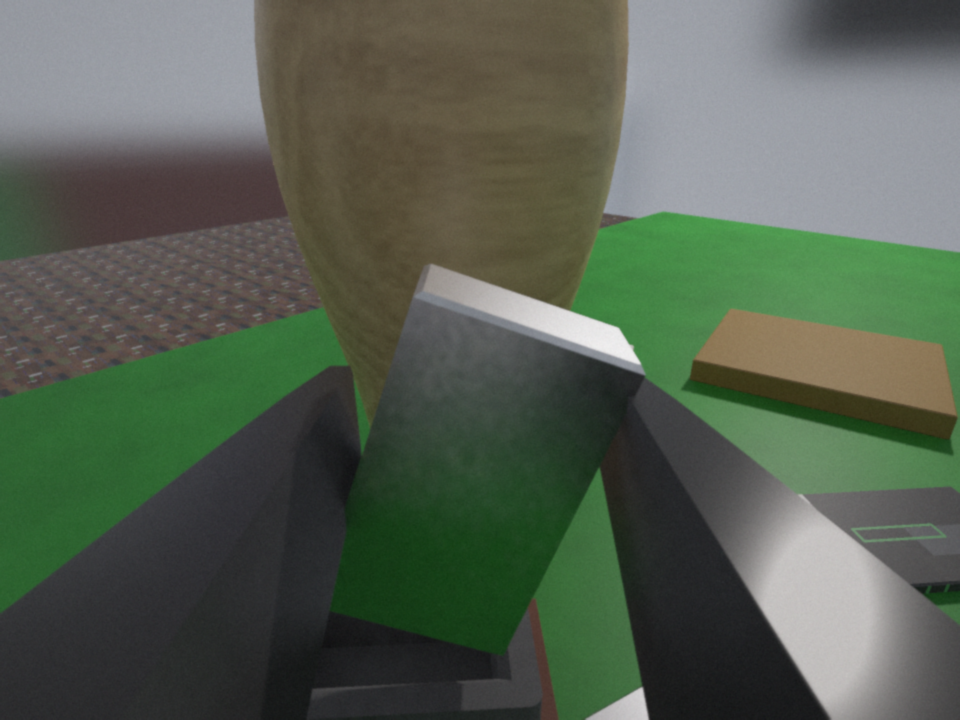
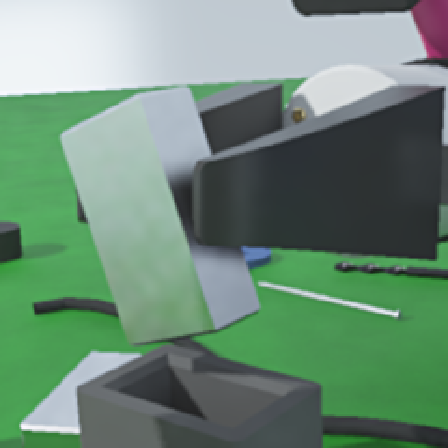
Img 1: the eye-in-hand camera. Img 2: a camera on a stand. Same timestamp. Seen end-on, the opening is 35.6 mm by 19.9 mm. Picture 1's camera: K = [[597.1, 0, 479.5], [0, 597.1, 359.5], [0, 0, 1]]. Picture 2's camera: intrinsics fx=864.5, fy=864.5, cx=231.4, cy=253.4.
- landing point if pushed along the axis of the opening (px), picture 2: (197, 376)
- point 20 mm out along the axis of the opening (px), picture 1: (390, 542)
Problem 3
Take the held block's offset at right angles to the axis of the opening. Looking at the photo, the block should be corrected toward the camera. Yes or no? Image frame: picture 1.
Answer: No
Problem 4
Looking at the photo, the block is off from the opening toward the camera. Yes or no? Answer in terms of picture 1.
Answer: Yes
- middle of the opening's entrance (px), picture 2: (196, 386)
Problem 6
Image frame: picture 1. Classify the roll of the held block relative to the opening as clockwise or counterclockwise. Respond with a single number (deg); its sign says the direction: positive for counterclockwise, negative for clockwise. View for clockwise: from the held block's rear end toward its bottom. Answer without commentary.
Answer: -4
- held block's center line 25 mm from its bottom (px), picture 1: (461, 481)
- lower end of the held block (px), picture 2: (194, 330)
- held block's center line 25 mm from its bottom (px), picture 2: (161, 229)
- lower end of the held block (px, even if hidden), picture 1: (413, 598)
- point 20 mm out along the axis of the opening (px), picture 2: (191, 305)
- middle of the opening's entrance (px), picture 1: (397, 627)
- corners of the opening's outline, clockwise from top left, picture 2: (111, 385), (168, 357), (284, 388), (231, 422)
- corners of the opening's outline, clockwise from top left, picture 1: (309, 590), (489, 582), (498, 670), (285, 682)
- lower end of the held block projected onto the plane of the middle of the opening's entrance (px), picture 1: (416, 647)
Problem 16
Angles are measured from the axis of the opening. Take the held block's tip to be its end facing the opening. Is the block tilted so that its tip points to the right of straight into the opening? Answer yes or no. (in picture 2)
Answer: yes
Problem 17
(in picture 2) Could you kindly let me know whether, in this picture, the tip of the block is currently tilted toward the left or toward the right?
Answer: The tip is tilted toward the right.
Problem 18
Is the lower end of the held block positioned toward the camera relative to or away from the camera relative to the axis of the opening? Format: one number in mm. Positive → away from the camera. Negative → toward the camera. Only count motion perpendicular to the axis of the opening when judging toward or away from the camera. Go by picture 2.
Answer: 5.8
